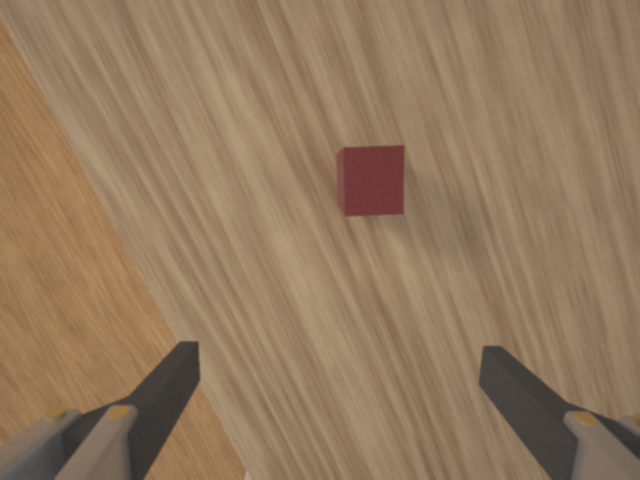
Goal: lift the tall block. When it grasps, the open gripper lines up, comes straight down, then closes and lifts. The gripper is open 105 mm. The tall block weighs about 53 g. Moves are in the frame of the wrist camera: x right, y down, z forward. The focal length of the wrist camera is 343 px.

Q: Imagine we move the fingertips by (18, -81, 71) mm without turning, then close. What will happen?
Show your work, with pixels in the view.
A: Open fingertips: (274, 177) and (455, 181)
Their height above the table: 28 mm
Way in: clear.
The fingers overlap it by 35 mm from their tips.
Width at the pads: 29 mm
Once gripped, the pads press on it head-on.
Weight: about 53 g
Center of mass: (365, 180), 1 mm horizontally from the middle of where it's gripped
The pads can hold that.
Answer: It's held firmly, and lifts cleanly.
